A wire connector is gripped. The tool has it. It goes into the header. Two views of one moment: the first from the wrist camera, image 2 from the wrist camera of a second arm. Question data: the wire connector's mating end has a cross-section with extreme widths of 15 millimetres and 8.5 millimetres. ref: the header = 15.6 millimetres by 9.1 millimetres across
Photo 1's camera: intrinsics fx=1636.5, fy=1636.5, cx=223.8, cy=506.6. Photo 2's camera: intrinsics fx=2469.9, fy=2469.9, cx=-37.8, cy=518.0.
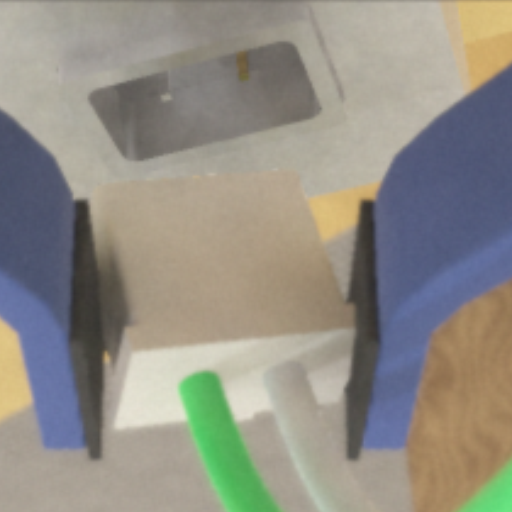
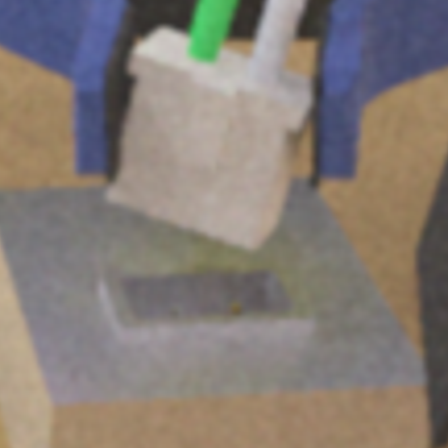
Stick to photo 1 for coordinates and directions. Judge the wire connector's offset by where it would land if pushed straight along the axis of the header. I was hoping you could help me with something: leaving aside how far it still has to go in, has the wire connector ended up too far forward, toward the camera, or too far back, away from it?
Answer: back

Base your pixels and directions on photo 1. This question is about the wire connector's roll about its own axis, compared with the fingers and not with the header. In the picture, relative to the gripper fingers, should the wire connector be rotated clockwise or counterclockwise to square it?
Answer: It should be rotated counterclockwise.

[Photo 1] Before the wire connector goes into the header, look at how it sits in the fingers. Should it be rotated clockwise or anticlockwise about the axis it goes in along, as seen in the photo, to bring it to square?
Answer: It should be rotated anticlockwise.

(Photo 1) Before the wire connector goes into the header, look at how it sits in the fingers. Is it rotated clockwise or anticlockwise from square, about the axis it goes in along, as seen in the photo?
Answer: It's rotated clockwise from square.

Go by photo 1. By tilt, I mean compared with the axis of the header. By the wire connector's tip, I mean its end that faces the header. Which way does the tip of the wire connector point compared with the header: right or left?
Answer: Left

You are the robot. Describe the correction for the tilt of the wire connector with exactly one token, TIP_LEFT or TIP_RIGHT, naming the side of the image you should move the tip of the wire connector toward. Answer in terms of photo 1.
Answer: TIP_RIGHT

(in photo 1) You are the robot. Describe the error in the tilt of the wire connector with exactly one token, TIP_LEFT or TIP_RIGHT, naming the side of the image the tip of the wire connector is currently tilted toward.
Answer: TIP_LEFT

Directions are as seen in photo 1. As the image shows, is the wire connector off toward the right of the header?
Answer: No

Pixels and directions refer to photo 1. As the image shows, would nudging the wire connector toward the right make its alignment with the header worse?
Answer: No

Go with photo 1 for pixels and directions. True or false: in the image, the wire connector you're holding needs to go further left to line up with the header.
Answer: False

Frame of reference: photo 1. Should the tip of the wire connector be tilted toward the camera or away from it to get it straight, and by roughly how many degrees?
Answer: Toward the camera, 3°

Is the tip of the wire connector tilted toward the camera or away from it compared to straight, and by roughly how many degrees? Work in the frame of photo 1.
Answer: Away from the camera, 3°

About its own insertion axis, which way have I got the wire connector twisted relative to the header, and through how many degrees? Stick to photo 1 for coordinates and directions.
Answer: Clockwise, through 29 degrees.
